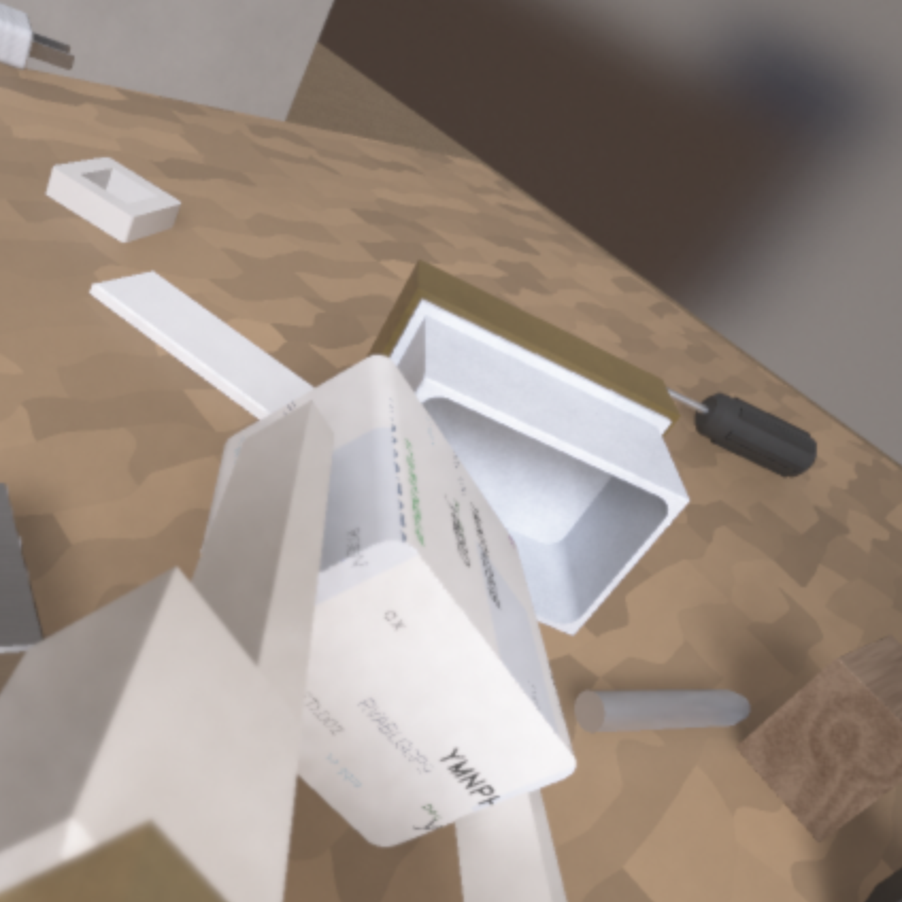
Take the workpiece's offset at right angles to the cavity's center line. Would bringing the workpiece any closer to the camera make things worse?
Yes
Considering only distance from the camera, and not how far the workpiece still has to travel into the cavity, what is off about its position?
It is too close to the camera
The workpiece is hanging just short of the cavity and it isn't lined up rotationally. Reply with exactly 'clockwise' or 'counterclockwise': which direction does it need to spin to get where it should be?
counterclockwise
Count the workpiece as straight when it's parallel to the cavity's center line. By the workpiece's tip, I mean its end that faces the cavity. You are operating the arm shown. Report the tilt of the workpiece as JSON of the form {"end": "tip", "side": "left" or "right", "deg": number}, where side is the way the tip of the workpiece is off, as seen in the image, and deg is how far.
{"end": "tip", "side": "left", "deg": 5}
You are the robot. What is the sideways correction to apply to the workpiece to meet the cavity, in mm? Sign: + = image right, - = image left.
+24 mm
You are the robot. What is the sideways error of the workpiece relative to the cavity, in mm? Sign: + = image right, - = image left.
-24 mm
